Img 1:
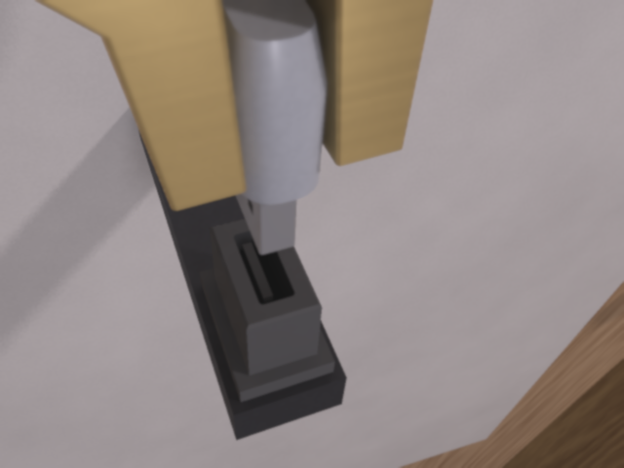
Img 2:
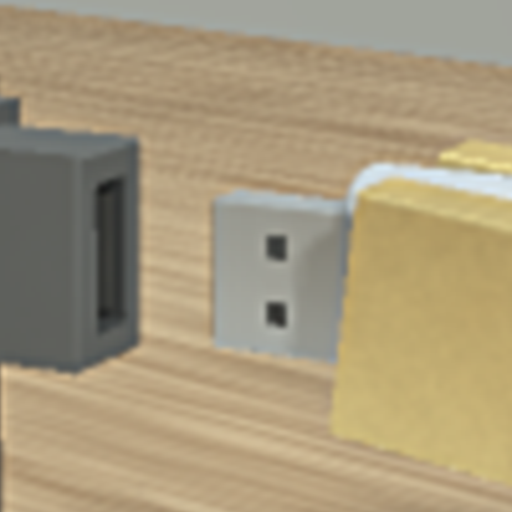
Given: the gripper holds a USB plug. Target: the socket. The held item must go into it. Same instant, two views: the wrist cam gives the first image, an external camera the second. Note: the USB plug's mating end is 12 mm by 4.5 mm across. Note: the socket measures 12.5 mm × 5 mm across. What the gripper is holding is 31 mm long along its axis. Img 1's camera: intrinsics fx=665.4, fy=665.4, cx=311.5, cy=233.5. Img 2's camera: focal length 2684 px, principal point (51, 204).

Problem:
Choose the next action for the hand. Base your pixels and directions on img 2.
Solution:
It's lined up and straight, so slide it straight in.
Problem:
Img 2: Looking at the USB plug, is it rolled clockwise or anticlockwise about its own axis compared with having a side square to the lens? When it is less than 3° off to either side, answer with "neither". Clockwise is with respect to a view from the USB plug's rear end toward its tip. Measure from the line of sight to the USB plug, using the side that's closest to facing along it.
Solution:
anticlockwise
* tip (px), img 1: (262, 215)
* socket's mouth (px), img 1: (263, 264)
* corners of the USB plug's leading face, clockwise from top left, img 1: (231, 186), (264, 178), (295, 246), (260, 256)
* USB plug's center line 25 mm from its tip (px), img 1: (259, 46)
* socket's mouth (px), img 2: (111, 254)
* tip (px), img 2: (224, 267)
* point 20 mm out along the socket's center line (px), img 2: (336, 281)
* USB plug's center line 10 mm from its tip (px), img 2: (339, 281)
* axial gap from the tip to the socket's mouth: 10.3 mm
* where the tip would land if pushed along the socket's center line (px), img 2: (111, 254)
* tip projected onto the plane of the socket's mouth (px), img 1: (263, 264)
